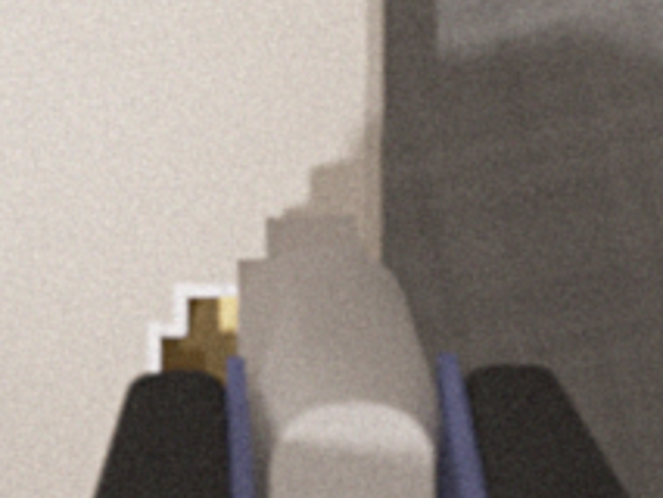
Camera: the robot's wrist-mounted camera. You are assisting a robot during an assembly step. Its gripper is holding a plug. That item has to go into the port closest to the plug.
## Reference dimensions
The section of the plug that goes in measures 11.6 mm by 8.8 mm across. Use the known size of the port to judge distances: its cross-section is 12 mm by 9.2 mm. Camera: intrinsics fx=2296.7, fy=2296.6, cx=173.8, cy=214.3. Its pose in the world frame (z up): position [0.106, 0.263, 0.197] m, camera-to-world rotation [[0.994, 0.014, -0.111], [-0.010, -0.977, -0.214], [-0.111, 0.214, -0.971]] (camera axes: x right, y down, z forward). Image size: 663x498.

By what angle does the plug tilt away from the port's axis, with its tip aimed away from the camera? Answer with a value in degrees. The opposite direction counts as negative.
-1
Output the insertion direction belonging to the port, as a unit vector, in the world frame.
[0.00, 0.00, -1.00]
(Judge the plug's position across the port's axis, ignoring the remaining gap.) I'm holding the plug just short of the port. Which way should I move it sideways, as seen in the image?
Left.
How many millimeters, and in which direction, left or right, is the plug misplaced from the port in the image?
4.3 mm, right
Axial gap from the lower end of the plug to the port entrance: 10.0 mm
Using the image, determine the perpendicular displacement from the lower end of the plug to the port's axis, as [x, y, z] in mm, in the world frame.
[-6.9, -9.3, 0.0]
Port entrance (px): [229, 367]
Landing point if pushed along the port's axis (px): [315, 258]
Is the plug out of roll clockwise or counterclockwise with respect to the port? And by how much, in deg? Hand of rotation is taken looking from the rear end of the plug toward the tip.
0°
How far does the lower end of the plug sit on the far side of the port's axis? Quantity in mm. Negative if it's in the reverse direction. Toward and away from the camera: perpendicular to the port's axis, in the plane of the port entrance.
-10.7
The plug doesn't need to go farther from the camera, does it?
Yes, it does.
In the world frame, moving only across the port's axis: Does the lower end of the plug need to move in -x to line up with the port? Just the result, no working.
Yes
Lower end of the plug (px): [308, 288]
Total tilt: 7°
